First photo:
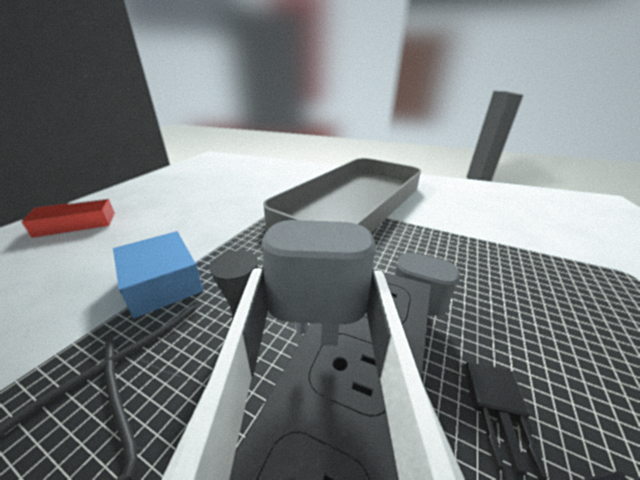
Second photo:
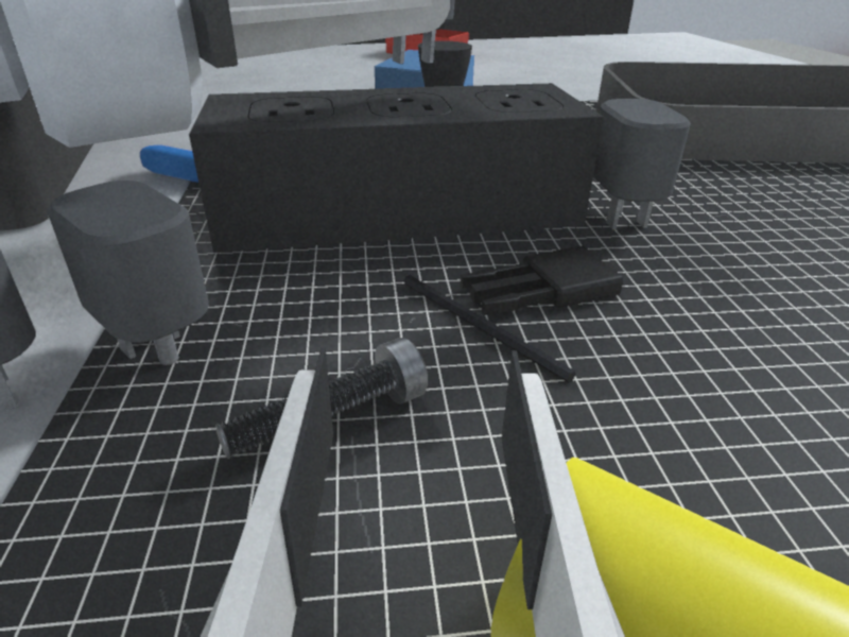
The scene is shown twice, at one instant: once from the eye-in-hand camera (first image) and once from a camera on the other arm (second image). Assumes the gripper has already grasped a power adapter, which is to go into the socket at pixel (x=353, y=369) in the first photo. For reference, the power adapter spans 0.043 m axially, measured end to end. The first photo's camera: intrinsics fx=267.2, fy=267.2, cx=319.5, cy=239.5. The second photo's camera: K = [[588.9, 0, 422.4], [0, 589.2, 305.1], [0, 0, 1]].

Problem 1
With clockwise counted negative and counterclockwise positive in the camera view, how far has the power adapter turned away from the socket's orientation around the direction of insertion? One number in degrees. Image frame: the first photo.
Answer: +21°
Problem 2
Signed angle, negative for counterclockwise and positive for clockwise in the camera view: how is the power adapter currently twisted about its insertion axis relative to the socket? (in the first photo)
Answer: -21°
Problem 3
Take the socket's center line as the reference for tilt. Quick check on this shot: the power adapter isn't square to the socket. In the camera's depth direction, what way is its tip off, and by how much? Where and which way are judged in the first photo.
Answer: Toward the camera, 4°
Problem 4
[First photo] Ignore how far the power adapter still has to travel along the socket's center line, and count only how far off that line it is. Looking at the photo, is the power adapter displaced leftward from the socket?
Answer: Yes
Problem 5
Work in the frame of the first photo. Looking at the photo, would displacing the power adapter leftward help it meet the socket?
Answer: No
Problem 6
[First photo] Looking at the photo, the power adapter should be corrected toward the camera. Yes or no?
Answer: Yes
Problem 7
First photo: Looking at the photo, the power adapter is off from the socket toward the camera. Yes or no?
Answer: No
